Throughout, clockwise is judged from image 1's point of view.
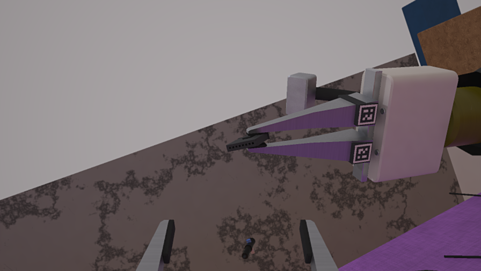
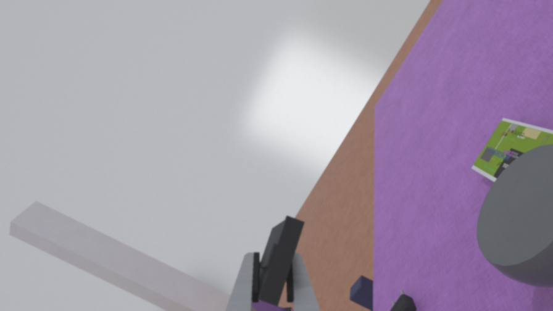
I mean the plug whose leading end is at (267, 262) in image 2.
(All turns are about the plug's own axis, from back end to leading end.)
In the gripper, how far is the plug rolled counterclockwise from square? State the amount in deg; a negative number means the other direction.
19

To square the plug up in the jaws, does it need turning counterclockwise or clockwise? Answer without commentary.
clockwise
